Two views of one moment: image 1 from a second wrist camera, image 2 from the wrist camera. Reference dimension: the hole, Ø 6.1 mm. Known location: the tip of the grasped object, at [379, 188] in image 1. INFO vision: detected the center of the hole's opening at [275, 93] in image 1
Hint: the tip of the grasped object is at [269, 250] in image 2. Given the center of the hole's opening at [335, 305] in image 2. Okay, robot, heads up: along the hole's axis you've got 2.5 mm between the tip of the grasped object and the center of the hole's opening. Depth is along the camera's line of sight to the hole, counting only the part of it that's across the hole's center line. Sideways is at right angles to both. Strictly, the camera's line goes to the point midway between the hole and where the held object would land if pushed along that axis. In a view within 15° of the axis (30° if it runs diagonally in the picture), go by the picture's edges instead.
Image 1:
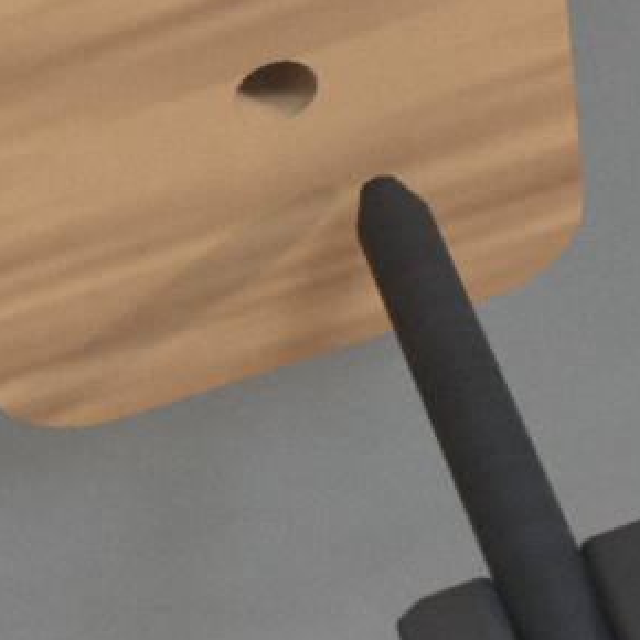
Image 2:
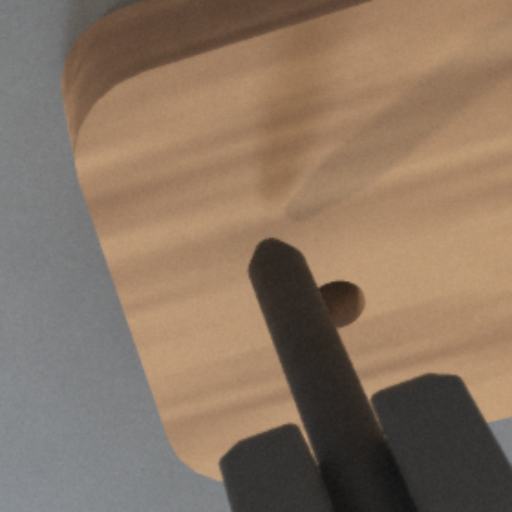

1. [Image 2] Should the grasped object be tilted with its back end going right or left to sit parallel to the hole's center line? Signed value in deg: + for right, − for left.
0.0
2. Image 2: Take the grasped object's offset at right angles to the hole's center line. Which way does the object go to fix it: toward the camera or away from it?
Away from the camera, 11 mm.
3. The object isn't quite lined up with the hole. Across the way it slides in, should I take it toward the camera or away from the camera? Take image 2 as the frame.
away
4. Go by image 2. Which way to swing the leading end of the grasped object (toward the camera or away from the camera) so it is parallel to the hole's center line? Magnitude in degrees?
toward, 2.1 degrees
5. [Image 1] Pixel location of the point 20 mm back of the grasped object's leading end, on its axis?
[470, 409]
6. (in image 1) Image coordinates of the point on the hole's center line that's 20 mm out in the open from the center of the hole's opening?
[356, 309]
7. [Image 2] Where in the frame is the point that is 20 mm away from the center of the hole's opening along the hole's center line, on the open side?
[394, 432]
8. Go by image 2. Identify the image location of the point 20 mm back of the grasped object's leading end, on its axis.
[318, 370]
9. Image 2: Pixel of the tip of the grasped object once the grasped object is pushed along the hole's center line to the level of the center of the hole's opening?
[264, 237]
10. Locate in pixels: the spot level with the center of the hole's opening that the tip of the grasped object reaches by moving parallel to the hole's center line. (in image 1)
[369, 164]
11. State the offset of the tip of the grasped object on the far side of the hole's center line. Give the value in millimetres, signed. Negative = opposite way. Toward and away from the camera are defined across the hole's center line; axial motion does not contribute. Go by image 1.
11
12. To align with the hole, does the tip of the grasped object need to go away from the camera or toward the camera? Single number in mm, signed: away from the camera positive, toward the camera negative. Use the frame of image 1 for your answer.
-11
